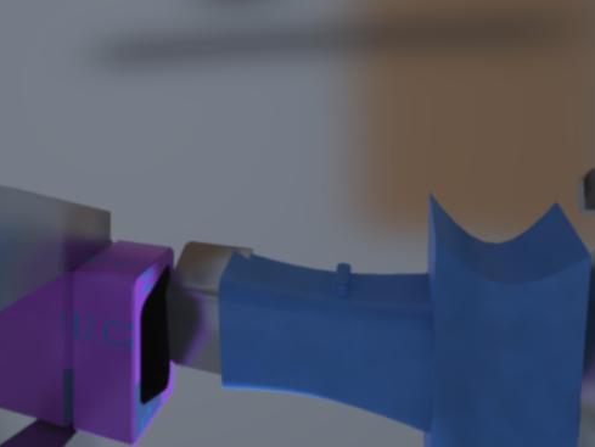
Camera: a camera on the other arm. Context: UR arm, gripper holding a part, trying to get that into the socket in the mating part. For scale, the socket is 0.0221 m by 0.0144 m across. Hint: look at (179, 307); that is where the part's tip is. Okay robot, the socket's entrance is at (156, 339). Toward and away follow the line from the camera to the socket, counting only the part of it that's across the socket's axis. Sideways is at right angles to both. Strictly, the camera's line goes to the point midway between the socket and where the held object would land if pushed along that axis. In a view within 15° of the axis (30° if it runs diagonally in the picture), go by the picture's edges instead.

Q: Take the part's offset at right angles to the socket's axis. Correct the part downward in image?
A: Yes
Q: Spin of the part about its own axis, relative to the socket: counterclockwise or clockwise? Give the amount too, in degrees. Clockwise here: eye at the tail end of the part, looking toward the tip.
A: 10° counterclockwise
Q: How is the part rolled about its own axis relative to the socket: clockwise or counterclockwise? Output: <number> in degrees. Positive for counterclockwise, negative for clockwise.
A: 10
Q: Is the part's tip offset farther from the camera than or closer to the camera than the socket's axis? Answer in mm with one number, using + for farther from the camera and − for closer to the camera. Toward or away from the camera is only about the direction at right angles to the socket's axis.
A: 10.6
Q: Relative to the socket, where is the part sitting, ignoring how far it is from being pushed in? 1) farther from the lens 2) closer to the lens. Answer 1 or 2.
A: 1
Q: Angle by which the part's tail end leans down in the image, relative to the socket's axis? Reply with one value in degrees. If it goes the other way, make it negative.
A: 0
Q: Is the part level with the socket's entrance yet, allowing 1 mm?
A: Yes
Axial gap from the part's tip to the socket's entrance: 0.1 mm
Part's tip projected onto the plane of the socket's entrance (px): (179, 307)
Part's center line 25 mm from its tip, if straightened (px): (321, 331)
